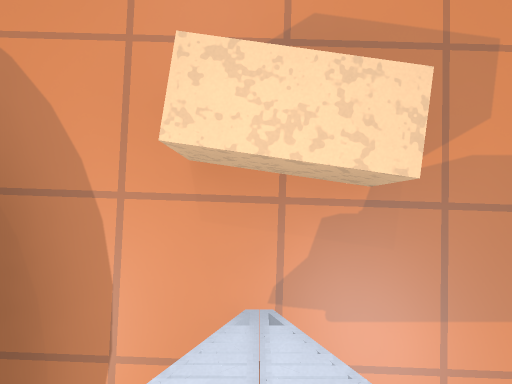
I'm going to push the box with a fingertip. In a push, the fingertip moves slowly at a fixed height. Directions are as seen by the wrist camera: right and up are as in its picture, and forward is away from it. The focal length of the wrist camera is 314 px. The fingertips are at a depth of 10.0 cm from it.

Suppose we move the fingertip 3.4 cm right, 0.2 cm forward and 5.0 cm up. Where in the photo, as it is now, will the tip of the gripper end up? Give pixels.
(363, 159)

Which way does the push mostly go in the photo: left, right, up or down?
up

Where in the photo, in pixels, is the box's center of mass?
(289, 121)

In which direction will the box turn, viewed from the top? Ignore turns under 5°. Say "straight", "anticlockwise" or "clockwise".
anticlockwise
